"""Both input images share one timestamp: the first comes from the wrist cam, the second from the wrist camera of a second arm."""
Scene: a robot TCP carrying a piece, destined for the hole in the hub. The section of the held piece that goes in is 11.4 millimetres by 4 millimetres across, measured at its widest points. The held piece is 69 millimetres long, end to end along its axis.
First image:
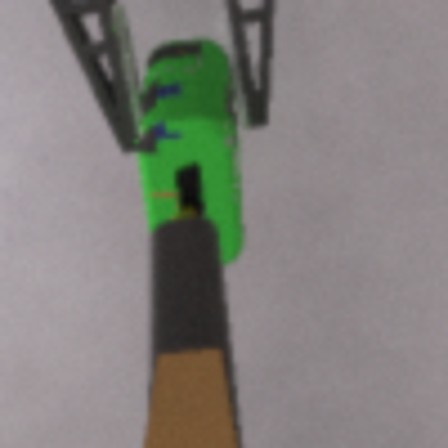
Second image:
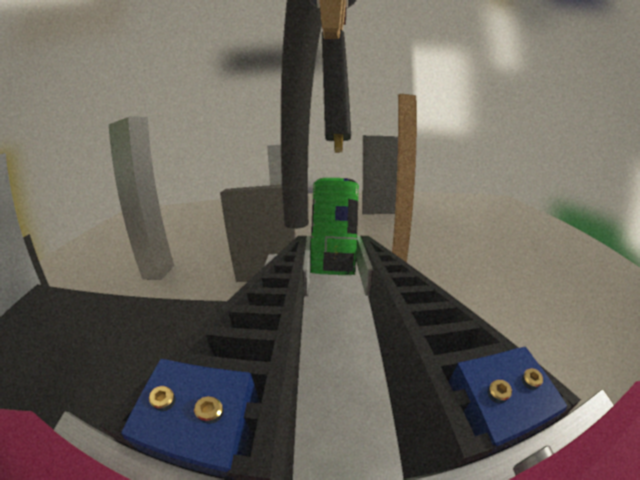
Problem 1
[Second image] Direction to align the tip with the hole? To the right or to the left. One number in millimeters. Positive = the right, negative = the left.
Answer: -0.3

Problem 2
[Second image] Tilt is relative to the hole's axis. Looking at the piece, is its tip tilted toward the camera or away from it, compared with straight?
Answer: away

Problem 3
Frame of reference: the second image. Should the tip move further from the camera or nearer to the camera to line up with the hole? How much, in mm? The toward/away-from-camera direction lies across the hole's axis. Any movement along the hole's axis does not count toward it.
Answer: 0.7 mm further

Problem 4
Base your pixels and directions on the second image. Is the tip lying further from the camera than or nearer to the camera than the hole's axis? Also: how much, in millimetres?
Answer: 0.7 mm nearer
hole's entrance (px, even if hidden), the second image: (336, 185)
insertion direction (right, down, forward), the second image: [-0.04, 1.00, -0.01]
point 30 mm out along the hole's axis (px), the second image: (338, 126)
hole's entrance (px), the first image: (189, 190)

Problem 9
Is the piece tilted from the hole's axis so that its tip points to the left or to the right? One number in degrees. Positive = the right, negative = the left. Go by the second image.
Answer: +3.3
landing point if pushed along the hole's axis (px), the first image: (187, 188)
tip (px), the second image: (338, 150)
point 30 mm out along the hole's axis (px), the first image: (187, 279)
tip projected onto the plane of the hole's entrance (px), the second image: (337, 184)
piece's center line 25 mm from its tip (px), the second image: (336, 102)
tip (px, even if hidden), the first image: (186, 235)

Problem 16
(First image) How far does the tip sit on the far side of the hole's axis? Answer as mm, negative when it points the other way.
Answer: -0.6
